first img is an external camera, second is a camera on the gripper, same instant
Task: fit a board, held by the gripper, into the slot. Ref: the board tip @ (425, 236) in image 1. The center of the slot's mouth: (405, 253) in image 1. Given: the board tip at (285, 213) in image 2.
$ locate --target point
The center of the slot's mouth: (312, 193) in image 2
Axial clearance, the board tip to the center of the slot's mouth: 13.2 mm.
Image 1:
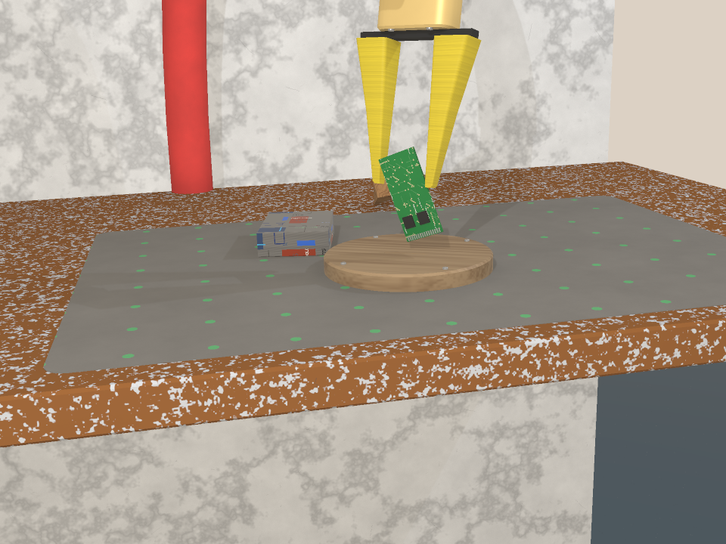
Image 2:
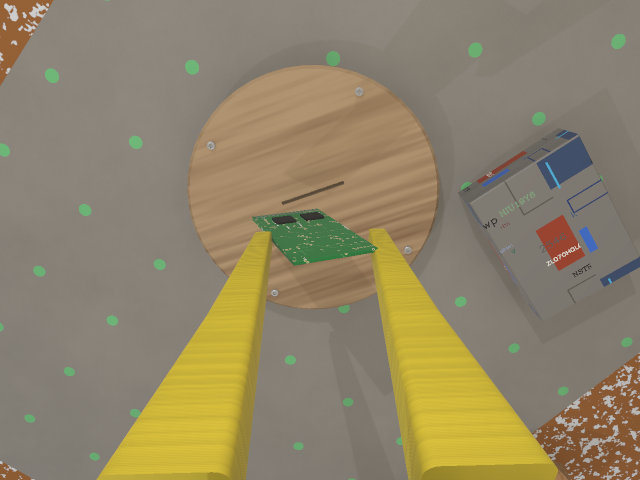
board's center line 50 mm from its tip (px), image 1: (403, 176)
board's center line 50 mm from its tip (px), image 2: (320, 242)
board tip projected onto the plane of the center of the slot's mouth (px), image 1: (425, 253)
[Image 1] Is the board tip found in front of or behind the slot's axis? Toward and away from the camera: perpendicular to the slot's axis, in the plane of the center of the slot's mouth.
in front
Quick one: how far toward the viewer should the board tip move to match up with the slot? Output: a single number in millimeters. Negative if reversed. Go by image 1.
-1.4
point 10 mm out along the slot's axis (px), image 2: (312, 198)
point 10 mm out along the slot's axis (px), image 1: (405, 240)
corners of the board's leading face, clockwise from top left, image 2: (252, 216), (317, 208), (317, 211), (252, 219)
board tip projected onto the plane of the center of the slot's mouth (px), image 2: (286, 206)
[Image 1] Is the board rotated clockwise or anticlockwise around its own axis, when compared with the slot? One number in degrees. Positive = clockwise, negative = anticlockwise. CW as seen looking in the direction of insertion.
18
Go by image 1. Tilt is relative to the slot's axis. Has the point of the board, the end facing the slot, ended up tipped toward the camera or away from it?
Toward the camera
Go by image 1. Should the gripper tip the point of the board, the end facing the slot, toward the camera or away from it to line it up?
Away from it
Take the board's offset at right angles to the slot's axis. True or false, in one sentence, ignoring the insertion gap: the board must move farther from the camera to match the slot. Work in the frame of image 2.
False, it must not move farther from the camera.
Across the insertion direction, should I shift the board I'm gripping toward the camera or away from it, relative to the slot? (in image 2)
I should shift it toward the camera.
